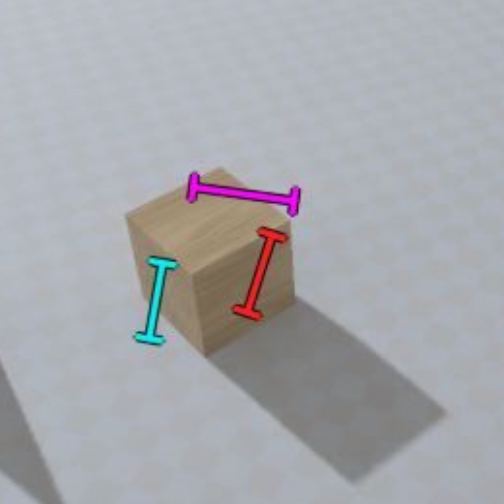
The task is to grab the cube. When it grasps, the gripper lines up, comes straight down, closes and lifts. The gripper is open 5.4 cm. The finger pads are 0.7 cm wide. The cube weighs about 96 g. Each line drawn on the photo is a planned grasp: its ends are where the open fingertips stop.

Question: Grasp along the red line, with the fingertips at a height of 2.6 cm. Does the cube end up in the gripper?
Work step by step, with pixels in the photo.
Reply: Open fingertips: [247, 312] and [272, 234]
Way in: clear.
The fingers overlap it by 2.8 cm from their tips.
They meet a corner or a slope.
That's too steep for friction to hold.
Answer: No
